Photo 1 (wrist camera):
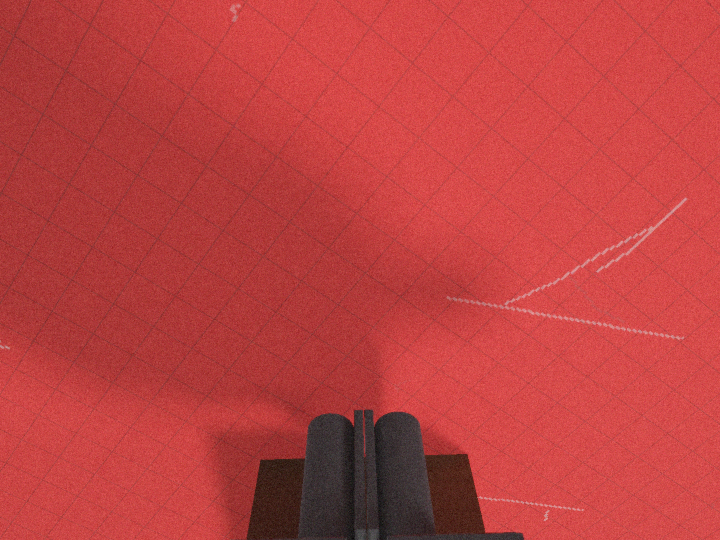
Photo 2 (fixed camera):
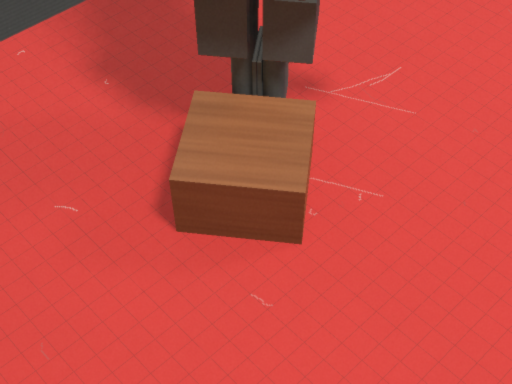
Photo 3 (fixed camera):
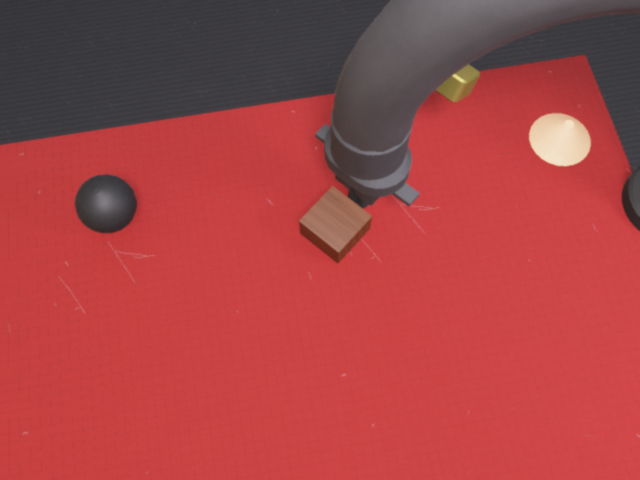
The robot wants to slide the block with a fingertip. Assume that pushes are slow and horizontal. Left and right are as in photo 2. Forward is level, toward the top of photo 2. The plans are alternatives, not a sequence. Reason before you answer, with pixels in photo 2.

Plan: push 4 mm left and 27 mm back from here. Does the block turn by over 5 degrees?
Center of mass: (246, 165)
Path: (260, 96) to (251, 141)
The line of the push goes through the center of mass.
That leaves almost no lever to turn it.
Answer: No

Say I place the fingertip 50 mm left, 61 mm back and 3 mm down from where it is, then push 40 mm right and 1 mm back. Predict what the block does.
Center of mass: (246, 165)
Path: (129, 210) to (233, 213)
Looking along the push, its line passes 22 mm right of the center of mass.
Pushing on the right turns it counterclockwise.
Answer: It slides, and turns counterclockwise by about 35° (seen from above).
